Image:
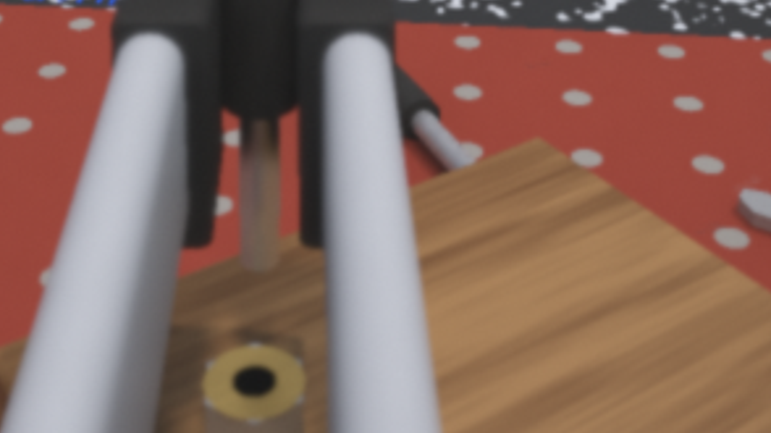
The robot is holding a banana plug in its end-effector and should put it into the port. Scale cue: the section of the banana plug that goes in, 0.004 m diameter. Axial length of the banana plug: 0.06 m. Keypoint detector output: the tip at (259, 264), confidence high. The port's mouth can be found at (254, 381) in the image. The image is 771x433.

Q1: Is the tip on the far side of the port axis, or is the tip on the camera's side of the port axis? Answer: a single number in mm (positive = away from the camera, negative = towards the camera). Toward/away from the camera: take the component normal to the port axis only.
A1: 8

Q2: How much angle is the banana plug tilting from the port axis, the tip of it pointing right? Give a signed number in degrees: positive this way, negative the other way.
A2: -1

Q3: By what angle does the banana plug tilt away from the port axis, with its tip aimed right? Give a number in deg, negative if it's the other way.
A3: -1

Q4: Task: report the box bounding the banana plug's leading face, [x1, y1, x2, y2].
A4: [245, 255, 273, 272]

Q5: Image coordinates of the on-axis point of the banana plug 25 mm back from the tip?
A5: (259, 34)

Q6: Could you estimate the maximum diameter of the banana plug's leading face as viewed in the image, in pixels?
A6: 28 px

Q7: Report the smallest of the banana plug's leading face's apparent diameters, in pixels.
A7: 17 px

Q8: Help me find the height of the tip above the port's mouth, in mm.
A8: 7 mm

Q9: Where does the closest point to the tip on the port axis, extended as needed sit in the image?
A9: (252, 322)

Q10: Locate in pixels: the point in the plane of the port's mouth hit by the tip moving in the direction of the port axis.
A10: (260, 320)
